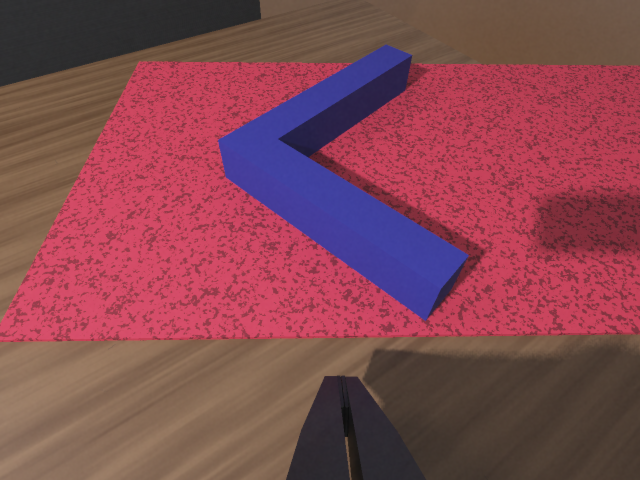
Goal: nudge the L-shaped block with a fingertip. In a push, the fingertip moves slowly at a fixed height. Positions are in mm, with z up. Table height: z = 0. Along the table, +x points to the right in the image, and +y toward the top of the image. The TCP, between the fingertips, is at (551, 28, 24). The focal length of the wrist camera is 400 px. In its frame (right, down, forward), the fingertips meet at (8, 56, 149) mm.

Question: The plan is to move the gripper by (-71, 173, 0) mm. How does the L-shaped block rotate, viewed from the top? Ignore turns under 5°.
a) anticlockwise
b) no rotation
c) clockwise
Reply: c

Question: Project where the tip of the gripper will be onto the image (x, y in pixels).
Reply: (221, 115)

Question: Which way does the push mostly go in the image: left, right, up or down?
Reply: up

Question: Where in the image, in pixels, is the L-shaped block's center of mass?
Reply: (333, 151)
